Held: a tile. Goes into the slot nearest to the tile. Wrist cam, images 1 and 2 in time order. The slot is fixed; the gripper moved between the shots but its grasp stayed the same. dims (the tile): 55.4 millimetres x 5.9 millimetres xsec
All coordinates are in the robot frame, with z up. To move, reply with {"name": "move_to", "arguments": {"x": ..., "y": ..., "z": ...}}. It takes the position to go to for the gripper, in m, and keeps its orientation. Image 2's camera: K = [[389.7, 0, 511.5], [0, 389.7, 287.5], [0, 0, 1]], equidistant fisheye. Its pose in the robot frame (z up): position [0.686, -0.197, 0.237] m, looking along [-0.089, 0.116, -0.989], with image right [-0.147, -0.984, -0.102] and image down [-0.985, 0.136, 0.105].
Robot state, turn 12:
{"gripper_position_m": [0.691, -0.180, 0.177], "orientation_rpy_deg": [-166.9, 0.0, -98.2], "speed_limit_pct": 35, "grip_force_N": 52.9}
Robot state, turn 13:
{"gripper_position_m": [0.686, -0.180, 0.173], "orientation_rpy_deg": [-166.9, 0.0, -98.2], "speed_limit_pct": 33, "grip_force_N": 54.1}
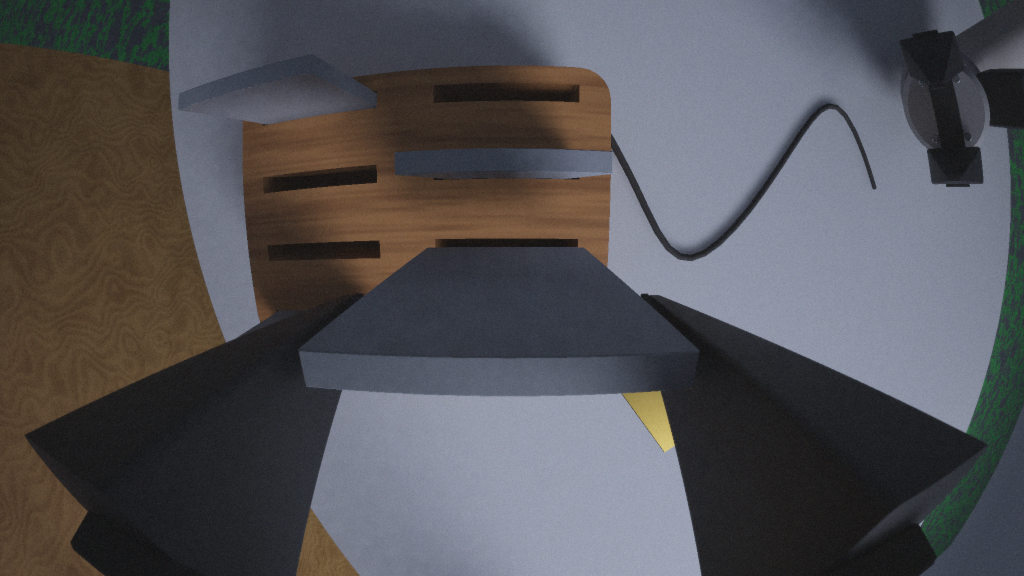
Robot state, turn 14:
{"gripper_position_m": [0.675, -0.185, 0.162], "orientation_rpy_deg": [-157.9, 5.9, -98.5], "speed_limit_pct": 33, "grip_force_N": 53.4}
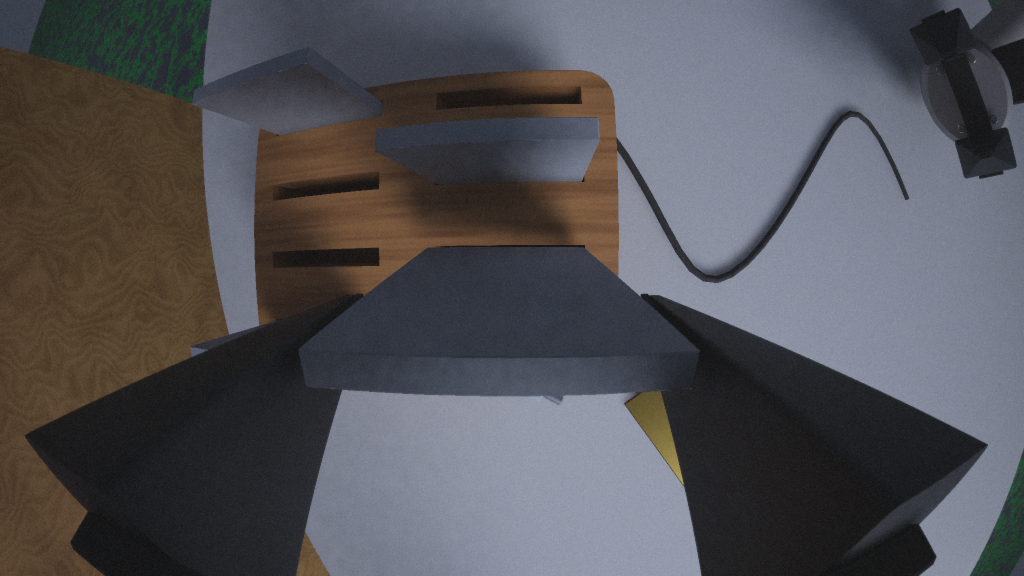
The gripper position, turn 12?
[0.691, -0.180, 0.177]
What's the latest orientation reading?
[-157.9, 5.9, -98.5]
